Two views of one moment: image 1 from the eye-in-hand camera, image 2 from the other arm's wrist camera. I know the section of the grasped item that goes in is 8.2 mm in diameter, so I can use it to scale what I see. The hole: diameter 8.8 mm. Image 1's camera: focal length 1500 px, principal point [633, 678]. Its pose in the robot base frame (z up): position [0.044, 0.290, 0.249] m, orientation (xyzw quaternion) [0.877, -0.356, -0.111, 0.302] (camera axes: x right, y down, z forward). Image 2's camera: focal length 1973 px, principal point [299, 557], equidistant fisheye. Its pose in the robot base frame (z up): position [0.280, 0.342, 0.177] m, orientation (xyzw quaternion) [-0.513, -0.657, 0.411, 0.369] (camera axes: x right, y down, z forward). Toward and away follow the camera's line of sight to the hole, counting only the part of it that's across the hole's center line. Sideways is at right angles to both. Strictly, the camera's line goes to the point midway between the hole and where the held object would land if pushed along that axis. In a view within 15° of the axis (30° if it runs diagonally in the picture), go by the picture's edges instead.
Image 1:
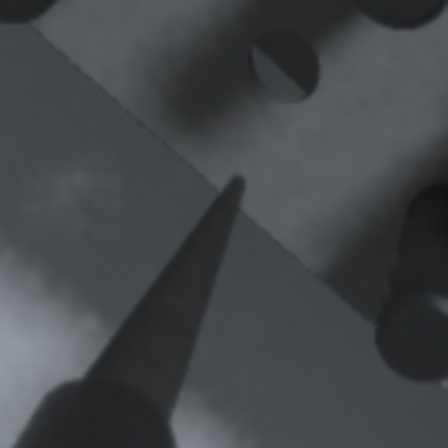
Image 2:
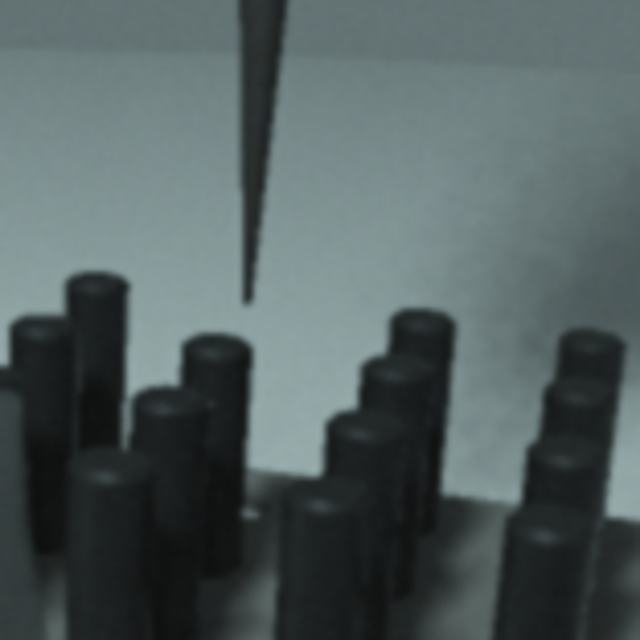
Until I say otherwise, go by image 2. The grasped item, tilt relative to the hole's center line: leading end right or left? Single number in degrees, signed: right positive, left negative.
0
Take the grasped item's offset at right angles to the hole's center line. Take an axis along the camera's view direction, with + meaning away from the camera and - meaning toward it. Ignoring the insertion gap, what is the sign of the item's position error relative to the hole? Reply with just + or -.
+
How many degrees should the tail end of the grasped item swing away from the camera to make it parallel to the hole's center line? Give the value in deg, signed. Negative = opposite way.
-2
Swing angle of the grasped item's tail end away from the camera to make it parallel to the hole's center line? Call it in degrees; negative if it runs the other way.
-2
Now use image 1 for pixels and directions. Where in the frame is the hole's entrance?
[284, 67]
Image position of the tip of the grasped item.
[238, 182]
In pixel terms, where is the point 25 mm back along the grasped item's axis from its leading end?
[186, 283]
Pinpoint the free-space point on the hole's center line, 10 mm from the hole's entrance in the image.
[270, 91]
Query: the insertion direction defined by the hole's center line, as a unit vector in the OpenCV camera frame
[-0.02, -0.61, 0.79]
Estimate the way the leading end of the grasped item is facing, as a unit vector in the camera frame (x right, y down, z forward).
[-0.01, -0.63, 0.78]
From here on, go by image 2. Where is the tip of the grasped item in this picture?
[247, 304]
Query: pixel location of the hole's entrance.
[245, 505]
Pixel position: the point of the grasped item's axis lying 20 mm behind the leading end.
[253, 183]
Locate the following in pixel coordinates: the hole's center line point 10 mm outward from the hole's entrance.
[248, 449]
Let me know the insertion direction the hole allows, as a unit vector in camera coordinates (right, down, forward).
[-0.06, 0.92, 0.39]
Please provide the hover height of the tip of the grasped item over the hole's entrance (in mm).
35
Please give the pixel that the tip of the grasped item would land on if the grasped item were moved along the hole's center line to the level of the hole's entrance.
[236, 502]
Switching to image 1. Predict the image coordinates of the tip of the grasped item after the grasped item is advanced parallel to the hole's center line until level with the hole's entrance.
[290, 85]
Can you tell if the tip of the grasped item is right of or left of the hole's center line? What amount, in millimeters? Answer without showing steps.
2 mm right
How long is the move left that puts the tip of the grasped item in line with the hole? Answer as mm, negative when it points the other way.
2
